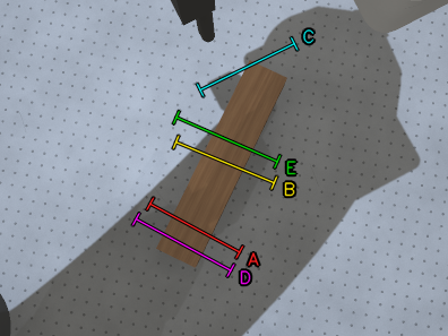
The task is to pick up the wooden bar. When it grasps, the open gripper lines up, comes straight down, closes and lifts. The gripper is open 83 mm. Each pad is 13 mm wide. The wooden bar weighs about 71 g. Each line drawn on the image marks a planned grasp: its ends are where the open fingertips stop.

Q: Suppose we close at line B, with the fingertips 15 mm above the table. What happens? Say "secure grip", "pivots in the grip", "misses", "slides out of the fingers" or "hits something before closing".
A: secure grip
